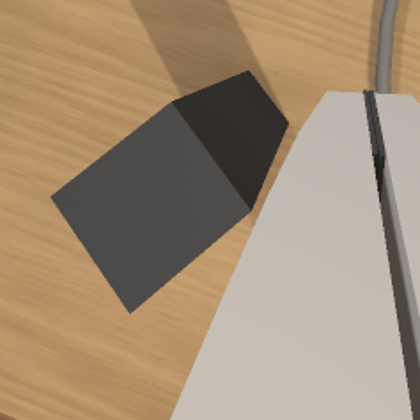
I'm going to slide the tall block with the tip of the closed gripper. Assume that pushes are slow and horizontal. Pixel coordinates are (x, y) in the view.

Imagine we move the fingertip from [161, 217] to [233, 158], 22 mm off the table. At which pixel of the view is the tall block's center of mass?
[211, 147]

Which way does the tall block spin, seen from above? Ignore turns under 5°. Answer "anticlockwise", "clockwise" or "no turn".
anticlockwise
